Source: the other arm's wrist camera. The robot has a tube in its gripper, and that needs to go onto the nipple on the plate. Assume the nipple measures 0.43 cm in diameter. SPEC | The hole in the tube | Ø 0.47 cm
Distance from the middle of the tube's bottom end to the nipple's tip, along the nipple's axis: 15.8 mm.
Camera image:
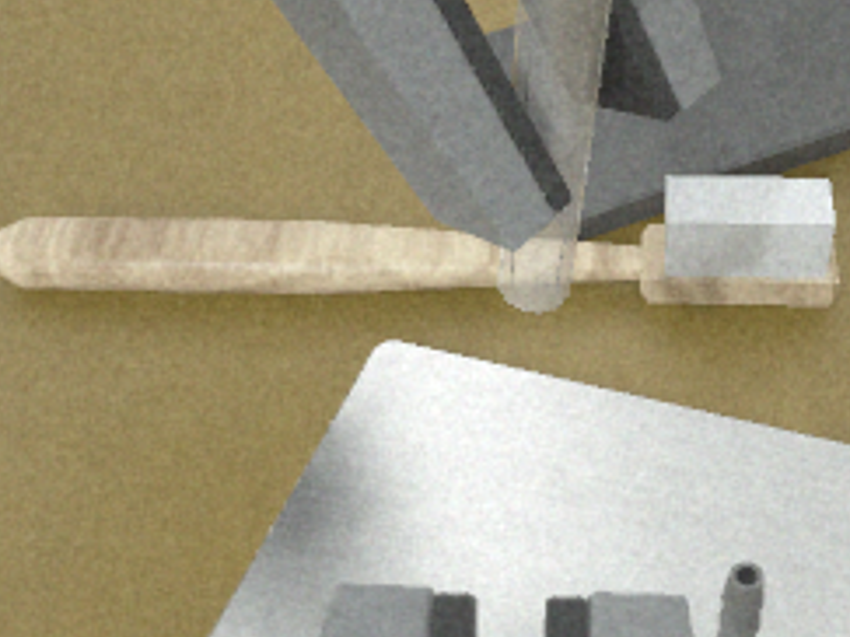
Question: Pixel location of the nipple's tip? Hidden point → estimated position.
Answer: (746, 576)

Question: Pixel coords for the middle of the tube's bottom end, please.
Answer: (534, 286)

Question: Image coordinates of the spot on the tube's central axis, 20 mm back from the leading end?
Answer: (550, 131)

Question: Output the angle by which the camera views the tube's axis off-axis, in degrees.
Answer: 40°

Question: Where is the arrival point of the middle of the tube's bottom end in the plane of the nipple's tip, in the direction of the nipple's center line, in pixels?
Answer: (540, 394)

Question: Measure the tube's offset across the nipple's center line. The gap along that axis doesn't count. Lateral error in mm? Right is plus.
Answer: -21.6 mm

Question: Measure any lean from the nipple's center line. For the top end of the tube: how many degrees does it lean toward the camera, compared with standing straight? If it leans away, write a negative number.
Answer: +6°

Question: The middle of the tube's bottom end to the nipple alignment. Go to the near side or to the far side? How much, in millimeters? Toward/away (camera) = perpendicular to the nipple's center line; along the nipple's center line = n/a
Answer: near side, 22.3 mm

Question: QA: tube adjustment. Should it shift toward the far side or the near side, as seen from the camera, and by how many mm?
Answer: Near side, 22.3 mm

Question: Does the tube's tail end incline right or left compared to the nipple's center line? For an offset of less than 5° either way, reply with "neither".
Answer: right

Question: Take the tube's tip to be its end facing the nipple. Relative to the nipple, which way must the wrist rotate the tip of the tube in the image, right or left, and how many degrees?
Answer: Right, 7 degrees
